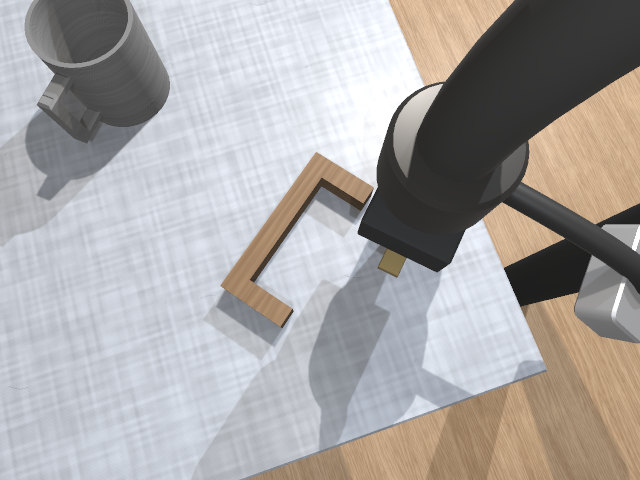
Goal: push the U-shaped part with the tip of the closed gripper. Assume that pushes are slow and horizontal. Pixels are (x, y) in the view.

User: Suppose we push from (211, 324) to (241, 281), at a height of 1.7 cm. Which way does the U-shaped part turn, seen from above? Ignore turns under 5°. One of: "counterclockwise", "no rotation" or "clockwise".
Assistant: no rotation
